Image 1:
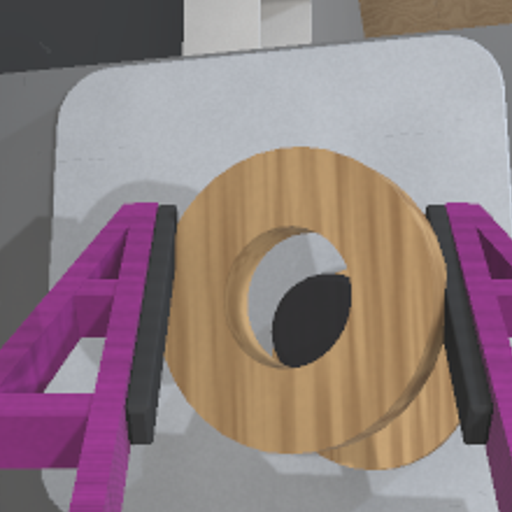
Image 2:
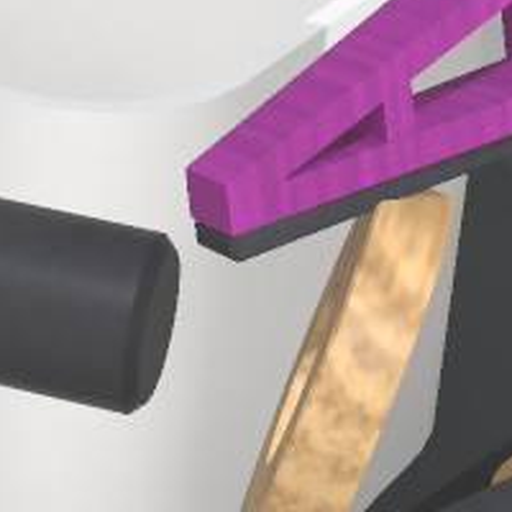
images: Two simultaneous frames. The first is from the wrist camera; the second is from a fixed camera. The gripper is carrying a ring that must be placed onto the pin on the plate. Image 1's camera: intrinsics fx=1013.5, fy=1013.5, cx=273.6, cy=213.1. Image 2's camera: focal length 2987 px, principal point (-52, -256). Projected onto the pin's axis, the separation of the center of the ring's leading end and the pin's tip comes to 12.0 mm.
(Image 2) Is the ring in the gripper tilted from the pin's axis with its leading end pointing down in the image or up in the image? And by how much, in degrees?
10° up
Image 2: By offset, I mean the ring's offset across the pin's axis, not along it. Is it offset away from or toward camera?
Toward
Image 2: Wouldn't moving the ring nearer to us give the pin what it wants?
No
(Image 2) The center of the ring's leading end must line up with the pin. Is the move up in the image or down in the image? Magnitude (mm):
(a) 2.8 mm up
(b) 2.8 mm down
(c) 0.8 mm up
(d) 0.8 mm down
c
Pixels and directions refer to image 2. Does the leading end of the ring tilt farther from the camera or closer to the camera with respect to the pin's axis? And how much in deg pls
11° closer
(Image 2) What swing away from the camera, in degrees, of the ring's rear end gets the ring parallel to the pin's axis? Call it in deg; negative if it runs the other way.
-11
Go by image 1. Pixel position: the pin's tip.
(326, 328)
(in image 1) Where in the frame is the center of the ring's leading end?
(307, 300)
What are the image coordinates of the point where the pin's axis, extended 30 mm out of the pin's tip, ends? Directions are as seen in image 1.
(274, 285)
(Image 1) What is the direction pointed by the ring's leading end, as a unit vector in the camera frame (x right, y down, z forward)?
[0.45, 0.15, 0.88]
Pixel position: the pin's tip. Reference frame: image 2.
(159, 326)
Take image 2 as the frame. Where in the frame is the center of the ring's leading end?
(303, 369)
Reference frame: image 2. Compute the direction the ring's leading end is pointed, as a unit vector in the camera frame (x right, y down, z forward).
[-0.92, -0.37, 0.13]
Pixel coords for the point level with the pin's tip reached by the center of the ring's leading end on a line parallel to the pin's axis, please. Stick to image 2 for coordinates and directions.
(154, 336)
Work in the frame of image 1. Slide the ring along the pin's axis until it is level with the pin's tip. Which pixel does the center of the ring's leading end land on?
(325, 316)
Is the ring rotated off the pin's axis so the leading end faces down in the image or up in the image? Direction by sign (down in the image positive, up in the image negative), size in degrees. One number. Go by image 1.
-4
